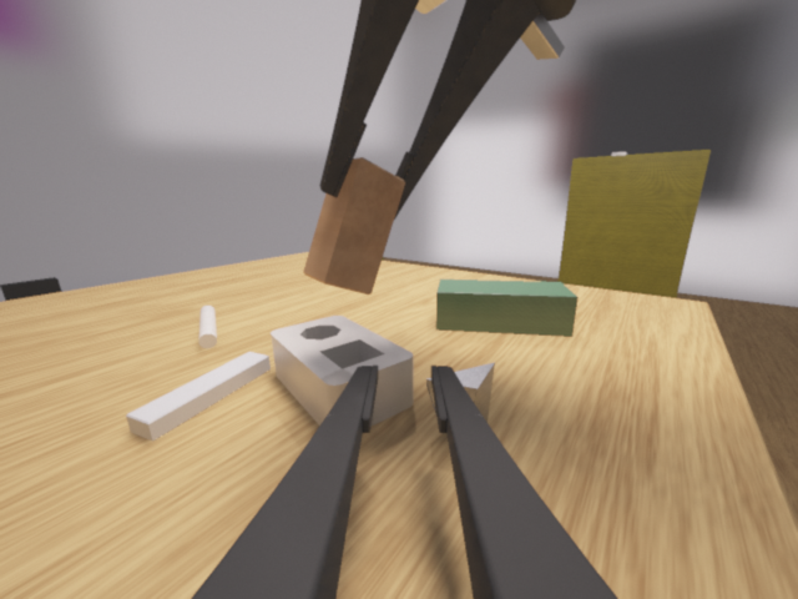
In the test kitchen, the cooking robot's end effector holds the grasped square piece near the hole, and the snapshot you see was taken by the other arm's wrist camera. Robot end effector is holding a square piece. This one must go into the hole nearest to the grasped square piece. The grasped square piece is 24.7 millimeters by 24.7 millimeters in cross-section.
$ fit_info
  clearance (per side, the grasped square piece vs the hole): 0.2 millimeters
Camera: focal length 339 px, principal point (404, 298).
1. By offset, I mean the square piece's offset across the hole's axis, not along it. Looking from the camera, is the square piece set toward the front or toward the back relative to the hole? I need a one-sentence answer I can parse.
It is set toward the front.
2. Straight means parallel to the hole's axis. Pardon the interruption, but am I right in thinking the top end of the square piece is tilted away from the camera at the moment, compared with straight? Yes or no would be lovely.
Yes
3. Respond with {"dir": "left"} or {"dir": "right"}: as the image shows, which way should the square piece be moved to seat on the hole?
{"dir": "right"}
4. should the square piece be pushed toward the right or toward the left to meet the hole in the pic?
toward the right
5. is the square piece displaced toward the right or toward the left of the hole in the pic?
toward the left
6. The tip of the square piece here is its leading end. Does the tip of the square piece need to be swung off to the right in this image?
Yes.
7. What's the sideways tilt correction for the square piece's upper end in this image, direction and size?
Left, 20°
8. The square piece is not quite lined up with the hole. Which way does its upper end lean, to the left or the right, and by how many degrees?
To the right, 20°
